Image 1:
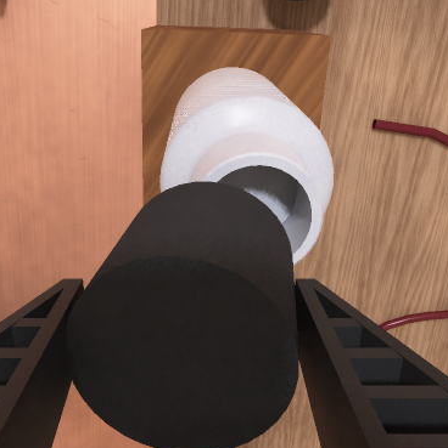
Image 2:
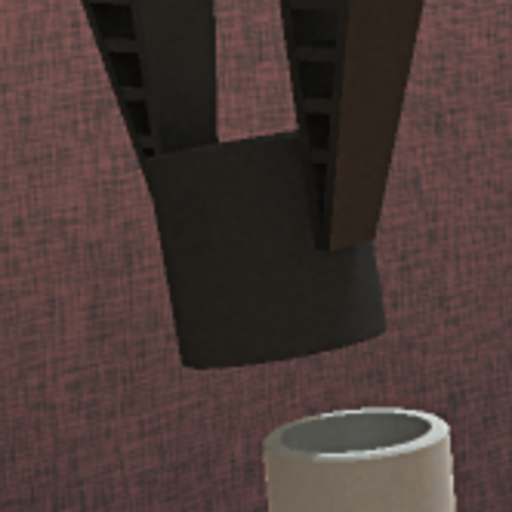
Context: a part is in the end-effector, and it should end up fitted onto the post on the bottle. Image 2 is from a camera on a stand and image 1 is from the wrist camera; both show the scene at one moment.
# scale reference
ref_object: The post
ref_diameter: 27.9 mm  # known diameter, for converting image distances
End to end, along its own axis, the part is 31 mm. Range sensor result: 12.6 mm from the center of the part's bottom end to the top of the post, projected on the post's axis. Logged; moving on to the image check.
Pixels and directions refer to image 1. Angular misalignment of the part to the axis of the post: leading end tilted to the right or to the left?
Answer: Right
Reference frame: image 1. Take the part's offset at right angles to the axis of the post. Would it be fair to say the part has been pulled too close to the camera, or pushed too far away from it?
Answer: pushed
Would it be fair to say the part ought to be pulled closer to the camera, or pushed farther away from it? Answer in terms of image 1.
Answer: pulled
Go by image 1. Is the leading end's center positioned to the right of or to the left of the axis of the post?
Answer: Left
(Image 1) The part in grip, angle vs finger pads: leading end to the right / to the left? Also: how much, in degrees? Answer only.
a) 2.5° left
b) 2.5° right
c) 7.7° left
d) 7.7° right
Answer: d
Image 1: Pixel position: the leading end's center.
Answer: (207, 261)
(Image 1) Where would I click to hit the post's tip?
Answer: (256, 219)
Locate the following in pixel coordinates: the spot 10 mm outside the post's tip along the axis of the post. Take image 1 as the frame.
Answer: (261, 238)
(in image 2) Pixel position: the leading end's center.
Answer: (285, 347)
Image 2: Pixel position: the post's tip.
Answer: (355, 431)
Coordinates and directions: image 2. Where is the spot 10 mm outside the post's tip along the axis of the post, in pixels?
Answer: (350, 366)
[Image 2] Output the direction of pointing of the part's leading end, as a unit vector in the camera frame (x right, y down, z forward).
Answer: [0.17, 0.98, 0.05]
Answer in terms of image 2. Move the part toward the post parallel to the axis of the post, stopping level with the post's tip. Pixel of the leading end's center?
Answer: (292, 428)
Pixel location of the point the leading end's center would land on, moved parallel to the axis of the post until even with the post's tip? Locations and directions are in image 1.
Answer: (206, 235)
